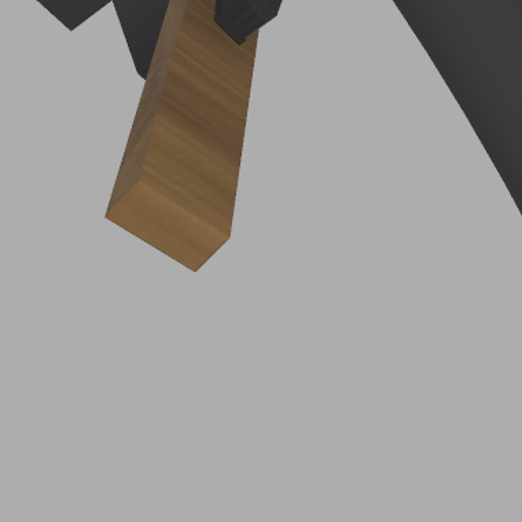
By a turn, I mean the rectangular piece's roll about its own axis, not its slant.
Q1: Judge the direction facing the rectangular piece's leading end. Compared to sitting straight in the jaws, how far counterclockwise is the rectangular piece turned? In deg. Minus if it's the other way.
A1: 11

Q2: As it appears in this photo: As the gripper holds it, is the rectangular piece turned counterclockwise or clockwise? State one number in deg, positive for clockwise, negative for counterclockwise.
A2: -11

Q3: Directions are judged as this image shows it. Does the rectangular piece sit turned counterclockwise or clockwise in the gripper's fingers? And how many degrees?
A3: counterclockwise, 11°
